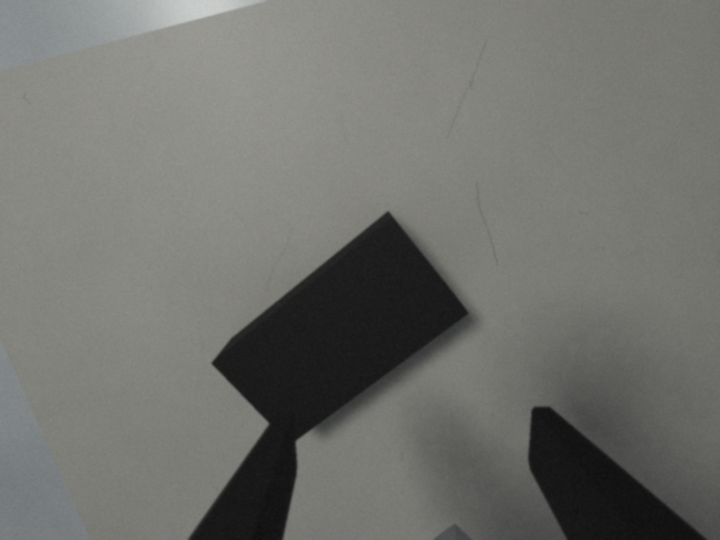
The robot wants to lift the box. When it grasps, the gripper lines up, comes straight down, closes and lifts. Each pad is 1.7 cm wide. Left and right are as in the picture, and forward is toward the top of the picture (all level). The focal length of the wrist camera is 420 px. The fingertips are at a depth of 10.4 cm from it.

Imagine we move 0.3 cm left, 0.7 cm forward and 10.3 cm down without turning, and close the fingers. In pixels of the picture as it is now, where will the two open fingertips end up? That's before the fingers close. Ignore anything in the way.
(323, 295) and (443, 292)

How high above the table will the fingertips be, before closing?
1.1 cm

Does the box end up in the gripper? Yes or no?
No
